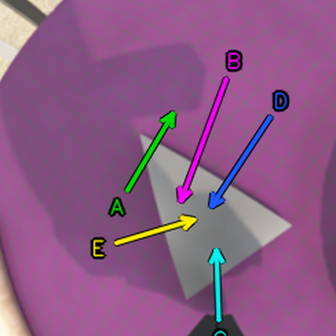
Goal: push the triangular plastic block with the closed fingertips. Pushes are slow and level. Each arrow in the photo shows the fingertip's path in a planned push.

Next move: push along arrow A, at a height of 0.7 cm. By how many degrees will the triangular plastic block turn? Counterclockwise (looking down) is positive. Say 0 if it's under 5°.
-23

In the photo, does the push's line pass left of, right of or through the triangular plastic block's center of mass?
Left of it

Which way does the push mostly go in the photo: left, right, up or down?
up

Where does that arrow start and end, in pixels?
From (127, 190) to (172, 114)
